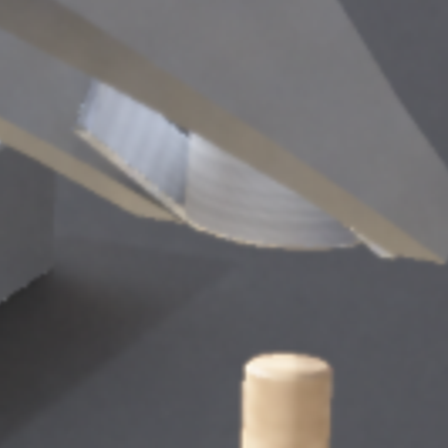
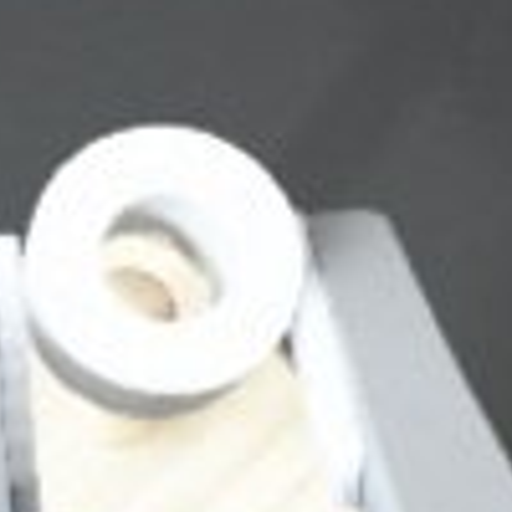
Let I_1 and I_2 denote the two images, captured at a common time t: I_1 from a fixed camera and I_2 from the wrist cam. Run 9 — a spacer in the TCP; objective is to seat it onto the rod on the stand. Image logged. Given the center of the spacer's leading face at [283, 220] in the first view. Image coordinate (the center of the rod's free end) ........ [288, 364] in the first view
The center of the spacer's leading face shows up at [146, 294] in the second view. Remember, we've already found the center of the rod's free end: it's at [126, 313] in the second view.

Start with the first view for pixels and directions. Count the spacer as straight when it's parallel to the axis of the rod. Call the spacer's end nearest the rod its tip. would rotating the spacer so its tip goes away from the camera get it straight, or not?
no
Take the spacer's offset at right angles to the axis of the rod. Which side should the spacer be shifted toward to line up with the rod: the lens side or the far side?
the far side
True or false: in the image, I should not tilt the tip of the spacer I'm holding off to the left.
True
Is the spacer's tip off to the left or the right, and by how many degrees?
The left, 3°
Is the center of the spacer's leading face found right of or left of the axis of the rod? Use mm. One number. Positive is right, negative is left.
-1
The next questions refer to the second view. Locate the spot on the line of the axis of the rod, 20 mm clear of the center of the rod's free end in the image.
[137, 213]
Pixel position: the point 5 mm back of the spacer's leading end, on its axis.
[159, 272]
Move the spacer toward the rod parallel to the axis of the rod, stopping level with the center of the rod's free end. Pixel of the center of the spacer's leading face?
[139, 348]
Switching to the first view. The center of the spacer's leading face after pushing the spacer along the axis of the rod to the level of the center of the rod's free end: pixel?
[277, 371]
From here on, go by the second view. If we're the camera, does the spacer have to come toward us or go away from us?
away from us
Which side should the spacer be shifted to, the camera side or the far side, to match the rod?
The far side, 2 mm.
